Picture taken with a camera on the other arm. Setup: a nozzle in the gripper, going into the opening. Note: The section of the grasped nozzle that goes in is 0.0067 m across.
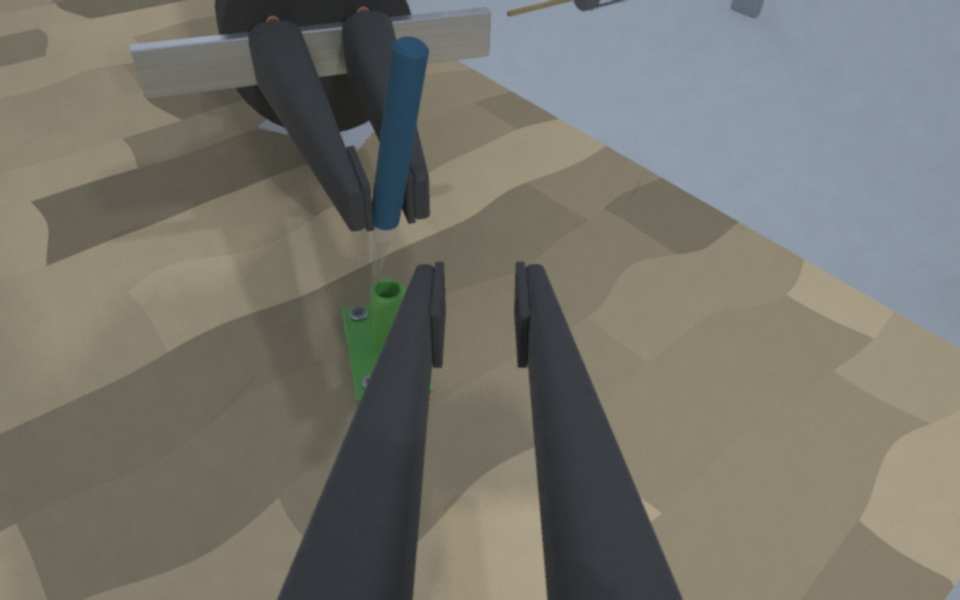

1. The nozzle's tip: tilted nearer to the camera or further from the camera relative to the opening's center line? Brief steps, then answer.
If it were straight, the nozzle would be seen about 49° from end-on
It's seen about 42° from end-on
Its top leans 49 - 42 = 7° nearer to the camera, so its tip points further from the camera
So: further
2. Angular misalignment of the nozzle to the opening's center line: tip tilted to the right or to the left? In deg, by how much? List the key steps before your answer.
Tip at [375, 277]
50 mm back along its center line: [395, 151]
If it were straight, that would be at [367, 137]
The difference has a component of 26.6 px to the right
At about 3.78 px/mm, that's 26.6 / 3.78 = 7.0 mm
Its top leans asin(7.0 / 50) = 8° that way, so its tip points to the left
So: left, 8°
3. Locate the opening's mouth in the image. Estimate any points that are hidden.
[387, 289]
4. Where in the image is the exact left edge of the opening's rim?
[375, 290]
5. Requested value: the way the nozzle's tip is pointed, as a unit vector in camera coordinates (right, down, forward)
[-0.21, 0.64, 0.74]
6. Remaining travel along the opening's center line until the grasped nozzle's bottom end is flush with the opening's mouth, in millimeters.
6.3 mm
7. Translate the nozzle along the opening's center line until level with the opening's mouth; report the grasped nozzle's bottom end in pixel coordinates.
[376, 292]
